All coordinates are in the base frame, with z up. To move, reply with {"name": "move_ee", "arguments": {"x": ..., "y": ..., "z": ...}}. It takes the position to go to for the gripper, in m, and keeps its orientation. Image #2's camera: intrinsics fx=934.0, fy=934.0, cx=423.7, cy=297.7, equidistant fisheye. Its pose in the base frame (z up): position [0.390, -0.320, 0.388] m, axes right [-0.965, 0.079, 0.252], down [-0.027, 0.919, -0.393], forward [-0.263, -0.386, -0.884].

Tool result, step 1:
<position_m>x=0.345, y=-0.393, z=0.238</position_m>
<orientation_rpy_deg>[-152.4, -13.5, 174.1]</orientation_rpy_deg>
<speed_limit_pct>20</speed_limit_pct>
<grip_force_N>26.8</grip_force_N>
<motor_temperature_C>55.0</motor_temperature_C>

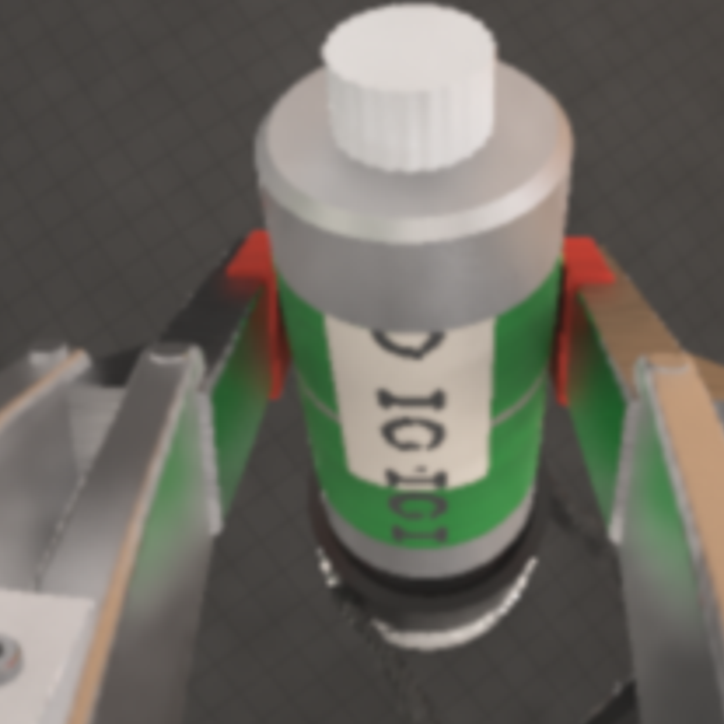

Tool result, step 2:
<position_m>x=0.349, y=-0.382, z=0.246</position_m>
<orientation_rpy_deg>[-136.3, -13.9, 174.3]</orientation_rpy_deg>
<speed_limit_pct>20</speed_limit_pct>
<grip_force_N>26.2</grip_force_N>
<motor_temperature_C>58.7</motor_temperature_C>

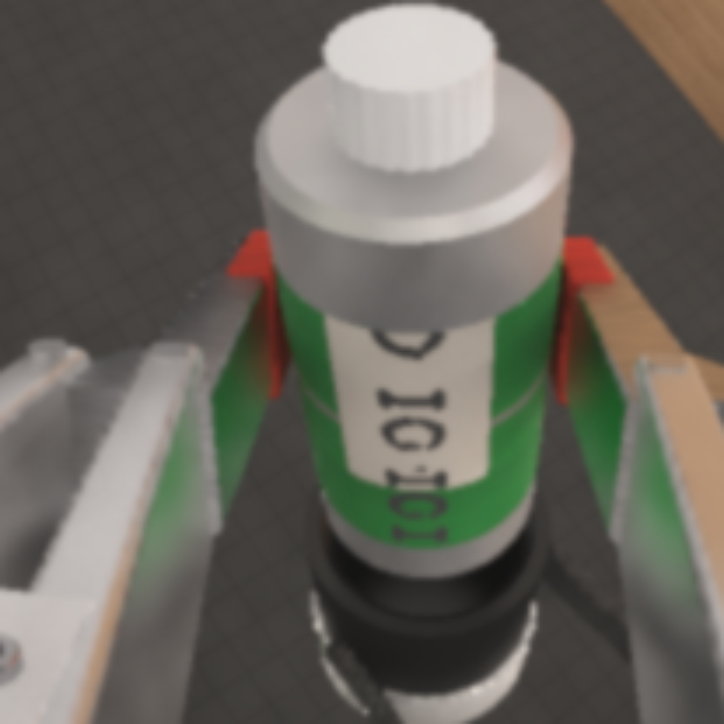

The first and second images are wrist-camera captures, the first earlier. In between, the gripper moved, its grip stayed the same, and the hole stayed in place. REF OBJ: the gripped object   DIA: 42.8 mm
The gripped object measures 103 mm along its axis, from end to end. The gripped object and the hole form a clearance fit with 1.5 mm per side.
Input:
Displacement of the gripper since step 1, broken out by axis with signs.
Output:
x=0.004, y=0.011, z=0.008

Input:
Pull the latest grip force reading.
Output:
26.2 N

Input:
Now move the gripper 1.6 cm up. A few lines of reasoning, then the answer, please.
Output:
Now at x=0.349, y=-0.382, z=0.246
Move by x=0.000, y=0.000, z=0.016
x: 0.349 + 0.000 = 0.349
y: -0.382 + 0.000 = -0.382
z: 0.246 + 0.016 = 0.262
Answer: {"name": "move_ee", "arguments": {"x": 0.349, "y": -0.382, "z": 0.262}}
